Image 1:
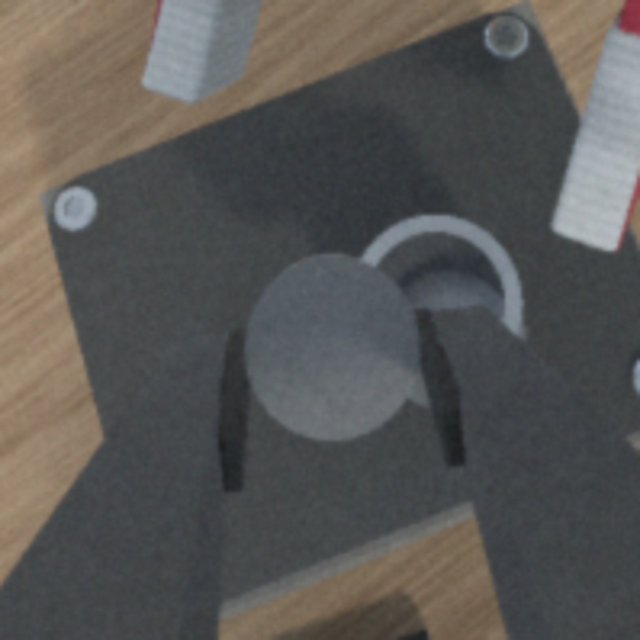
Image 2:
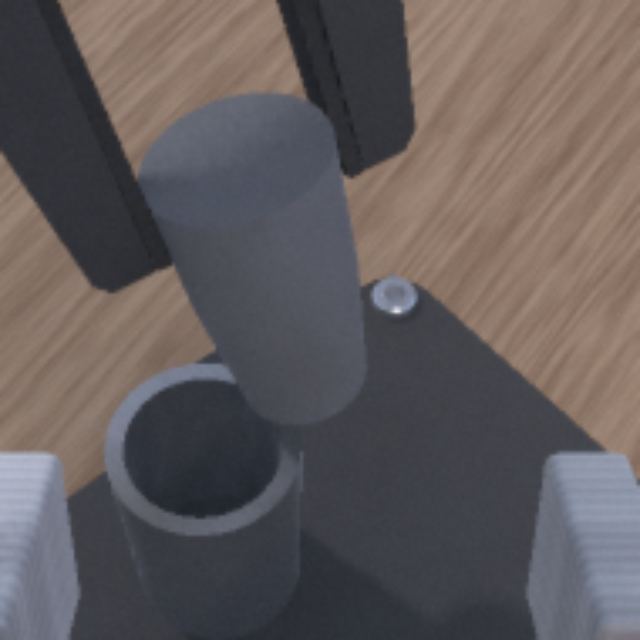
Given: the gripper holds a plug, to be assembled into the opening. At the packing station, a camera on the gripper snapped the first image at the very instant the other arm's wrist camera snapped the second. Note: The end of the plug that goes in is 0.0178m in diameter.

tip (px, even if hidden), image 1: (329,318)
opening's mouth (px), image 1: (435,301)
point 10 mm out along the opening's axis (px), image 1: (429,290)
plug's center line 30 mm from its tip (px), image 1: (332,346)
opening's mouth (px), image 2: (202,446)
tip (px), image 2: (304,375)
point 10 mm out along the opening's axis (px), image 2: (196,400)
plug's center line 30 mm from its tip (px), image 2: (238,165)
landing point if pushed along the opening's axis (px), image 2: (304,394)
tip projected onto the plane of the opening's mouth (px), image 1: (333,322)

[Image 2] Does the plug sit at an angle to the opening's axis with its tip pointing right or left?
right

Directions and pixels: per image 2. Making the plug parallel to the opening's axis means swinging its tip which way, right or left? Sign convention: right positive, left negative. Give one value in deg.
-12

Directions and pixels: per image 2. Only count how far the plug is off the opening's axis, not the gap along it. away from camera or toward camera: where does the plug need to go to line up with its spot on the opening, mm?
toward camera, 6.1 mm

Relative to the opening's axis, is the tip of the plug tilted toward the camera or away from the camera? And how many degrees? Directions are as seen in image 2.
toward, 10°
